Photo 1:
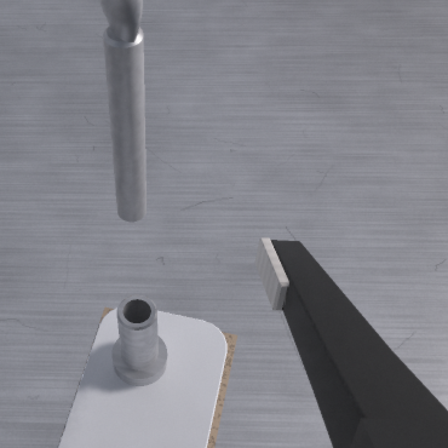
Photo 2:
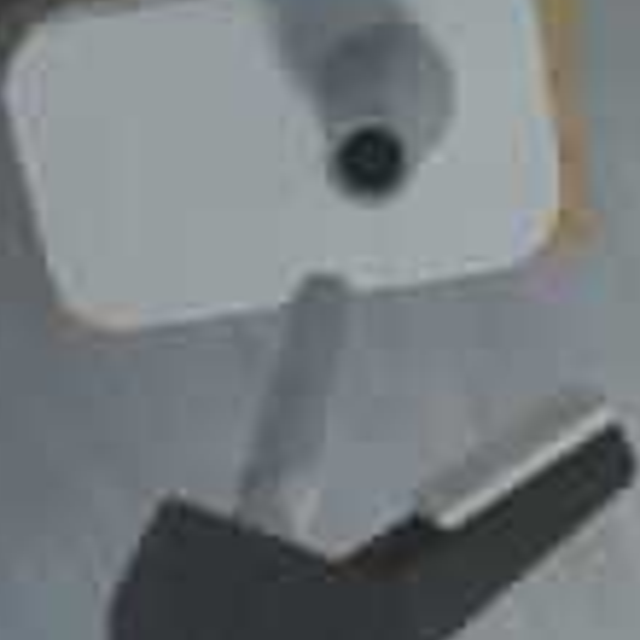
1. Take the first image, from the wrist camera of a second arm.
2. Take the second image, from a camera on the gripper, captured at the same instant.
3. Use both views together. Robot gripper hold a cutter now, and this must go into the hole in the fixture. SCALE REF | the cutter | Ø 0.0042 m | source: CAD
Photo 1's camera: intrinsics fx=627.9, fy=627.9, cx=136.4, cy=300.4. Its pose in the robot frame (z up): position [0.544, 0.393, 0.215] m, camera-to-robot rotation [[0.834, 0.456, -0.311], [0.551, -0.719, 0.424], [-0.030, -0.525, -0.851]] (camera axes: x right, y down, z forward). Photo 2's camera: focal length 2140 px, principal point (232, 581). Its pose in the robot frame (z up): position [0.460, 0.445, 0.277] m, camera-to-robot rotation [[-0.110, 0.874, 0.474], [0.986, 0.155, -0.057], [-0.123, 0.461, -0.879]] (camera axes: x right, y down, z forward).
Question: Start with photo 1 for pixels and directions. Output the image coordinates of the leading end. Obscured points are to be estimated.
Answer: (132, 212)
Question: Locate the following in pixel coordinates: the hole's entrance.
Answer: (137, 311)
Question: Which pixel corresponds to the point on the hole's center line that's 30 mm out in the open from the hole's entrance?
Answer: (130, 205)
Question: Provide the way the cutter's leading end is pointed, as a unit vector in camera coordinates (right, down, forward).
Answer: [0.03, 0.52, 0.85]
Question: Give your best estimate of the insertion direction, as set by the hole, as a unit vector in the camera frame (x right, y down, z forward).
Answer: [0.03, 0.52, 0.85]
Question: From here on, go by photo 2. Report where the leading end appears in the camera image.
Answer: (325, 301)
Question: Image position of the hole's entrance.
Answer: (370, 160)
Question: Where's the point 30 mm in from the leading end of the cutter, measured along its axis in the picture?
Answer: (276, 499)
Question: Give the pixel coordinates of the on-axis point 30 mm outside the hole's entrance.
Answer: (340, 293)
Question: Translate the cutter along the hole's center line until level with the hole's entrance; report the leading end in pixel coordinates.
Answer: (358, 168)
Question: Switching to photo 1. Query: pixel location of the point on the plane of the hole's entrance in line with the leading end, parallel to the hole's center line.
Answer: (138, 316)
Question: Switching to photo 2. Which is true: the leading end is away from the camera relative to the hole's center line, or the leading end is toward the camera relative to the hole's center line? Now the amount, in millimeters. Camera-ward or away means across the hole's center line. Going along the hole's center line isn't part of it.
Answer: Away, 1 mm
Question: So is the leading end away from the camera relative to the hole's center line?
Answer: Yes
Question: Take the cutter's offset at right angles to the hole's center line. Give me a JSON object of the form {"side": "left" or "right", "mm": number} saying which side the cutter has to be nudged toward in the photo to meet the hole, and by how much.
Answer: {"side": "right", "mm": 1}
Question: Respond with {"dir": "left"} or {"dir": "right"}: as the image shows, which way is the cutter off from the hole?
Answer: {"dir": "left"}
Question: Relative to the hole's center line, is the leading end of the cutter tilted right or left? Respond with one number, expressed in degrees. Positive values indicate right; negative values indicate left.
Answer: 0.1
